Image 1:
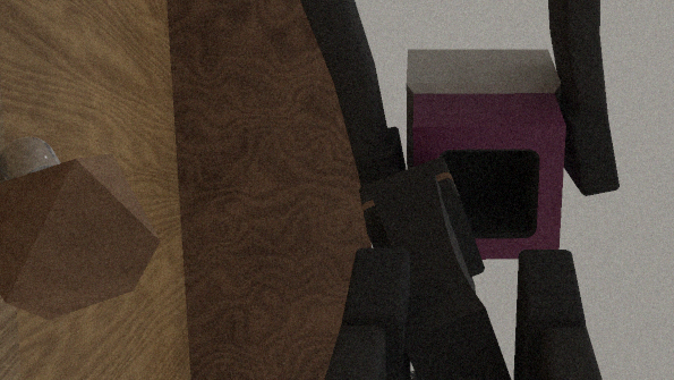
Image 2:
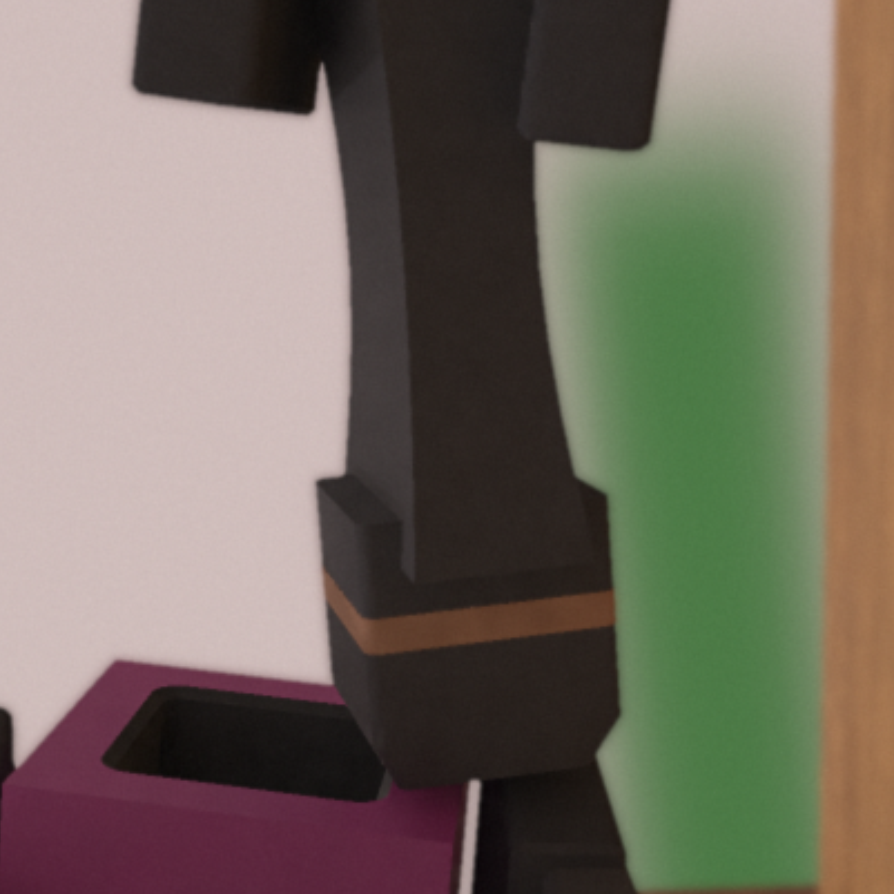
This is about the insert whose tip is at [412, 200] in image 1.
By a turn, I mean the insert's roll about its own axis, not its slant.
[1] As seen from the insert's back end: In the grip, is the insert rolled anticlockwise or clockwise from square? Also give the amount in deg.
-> anticlockwise, 18 degrees

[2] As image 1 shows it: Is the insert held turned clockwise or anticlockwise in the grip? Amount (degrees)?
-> anticlockwise, 18 degrees

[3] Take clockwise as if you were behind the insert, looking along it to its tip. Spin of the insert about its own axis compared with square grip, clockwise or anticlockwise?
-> anticlockwise

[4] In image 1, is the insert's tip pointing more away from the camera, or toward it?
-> away

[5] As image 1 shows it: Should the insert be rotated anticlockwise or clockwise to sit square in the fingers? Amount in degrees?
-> clockwise, 18 degrees
